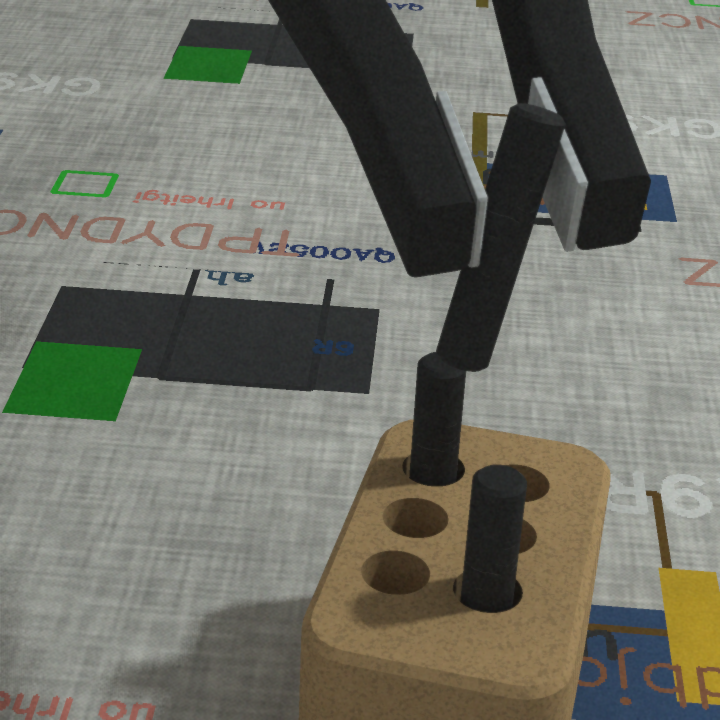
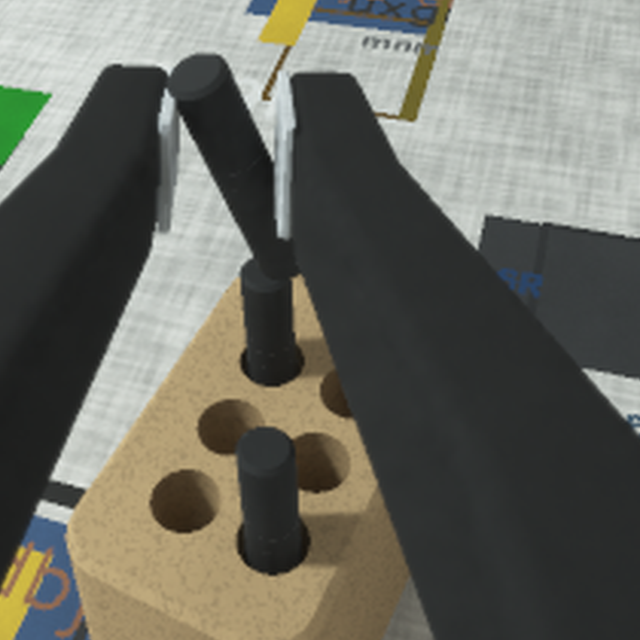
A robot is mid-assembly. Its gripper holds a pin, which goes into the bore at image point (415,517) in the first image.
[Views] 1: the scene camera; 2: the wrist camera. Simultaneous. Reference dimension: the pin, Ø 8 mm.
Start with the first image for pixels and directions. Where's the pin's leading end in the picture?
(460, 361)
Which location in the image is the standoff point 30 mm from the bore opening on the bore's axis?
(427, 359)
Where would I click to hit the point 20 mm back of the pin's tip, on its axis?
(500, 235)
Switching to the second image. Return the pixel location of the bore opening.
(315, 461)
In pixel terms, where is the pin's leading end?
(287, 260)
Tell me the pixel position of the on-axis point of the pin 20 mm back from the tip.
(242, 169)
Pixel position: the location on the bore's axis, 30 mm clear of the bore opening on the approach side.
(308, 326)
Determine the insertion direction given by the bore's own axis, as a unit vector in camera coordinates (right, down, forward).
[0.09, 0.82, 0.56]
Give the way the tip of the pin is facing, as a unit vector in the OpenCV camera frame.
[0.34, 0.71, 0.61]
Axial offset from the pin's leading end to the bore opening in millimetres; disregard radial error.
34 mm
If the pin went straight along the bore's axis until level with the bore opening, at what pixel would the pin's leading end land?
(296, 416)
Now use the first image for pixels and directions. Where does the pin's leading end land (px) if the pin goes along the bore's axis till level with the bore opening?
(444, 547)
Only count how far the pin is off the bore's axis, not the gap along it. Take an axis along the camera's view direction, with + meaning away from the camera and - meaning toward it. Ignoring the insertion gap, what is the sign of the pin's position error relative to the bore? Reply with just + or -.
-
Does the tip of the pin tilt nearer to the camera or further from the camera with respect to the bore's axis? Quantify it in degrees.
11° nearer
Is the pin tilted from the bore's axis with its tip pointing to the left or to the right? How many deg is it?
12° left
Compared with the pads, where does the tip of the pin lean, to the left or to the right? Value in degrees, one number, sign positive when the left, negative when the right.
20
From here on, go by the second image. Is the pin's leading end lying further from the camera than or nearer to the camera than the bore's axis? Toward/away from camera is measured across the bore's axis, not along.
Further
